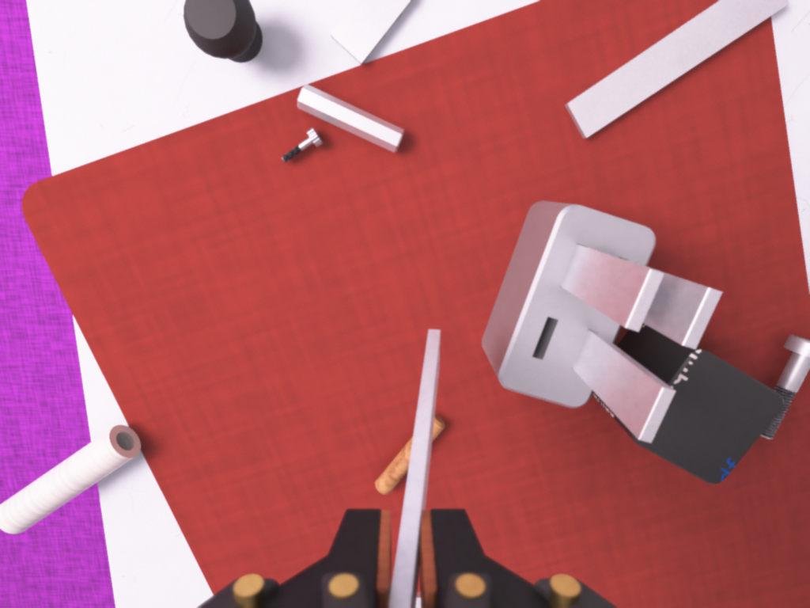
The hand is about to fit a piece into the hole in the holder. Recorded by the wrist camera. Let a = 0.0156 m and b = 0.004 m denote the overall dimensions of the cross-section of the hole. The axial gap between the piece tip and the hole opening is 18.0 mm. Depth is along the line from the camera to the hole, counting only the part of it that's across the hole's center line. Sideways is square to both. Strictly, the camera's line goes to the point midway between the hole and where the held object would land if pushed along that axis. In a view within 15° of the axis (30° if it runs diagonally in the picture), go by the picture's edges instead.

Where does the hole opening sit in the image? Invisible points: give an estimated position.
(545, 338)
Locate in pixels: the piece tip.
(434, 348)
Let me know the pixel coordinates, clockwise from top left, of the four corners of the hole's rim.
(547, 316), (558, 319), (542, 359), (532, 356)
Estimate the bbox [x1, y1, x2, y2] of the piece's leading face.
[428, 328, 440, 367]
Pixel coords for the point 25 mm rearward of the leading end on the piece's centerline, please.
(427, 403)
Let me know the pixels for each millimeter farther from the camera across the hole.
2.6
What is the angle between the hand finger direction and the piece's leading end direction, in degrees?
20
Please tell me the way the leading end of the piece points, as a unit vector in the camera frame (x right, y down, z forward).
[0.13, -0.53, 0.84]
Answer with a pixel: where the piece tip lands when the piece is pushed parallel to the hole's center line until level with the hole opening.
(430, 332)
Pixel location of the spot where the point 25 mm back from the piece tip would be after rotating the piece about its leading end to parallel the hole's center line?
(440, 378)
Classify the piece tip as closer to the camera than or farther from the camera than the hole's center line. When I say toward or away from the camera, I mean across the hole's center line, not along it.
closer
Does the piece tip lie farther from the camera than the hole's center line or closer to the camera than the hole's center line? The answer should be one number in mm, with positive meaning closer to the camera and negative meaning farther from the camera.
+22
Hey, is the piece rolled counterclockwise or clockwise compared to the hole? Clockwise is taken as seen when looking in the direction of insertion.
counterclockwise
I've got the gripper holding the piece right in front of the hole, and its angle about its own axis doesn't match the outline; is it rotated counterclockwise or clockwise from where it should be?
It's rotated 17° counterclockwise from where it should be.
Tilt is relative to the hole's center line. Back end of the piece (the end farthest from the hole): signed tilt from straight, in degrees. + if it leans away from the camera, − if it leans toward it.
12°
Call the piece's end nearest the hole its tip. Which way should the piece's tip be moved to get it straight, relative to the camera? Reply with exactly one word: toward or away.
away
